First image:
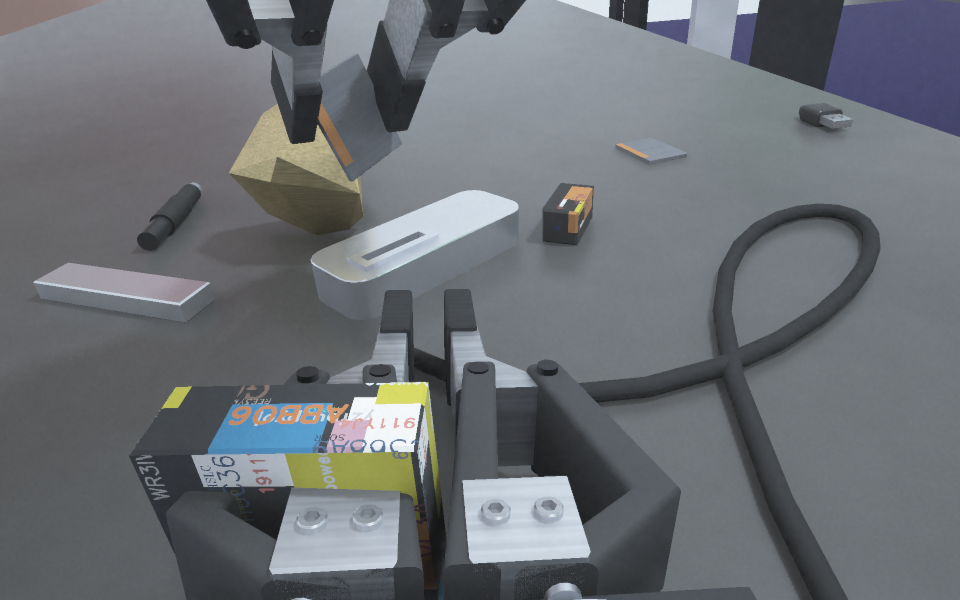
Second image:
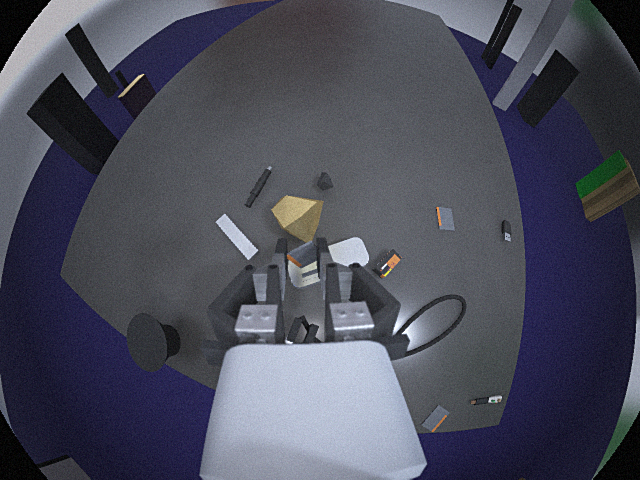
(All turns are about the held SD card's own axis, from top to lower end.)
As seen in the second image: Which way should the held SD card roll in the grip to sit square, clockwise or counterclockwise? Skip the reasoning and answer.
clockwise
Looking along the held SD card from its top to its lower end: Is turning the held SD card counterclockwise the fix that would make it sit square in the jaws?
no
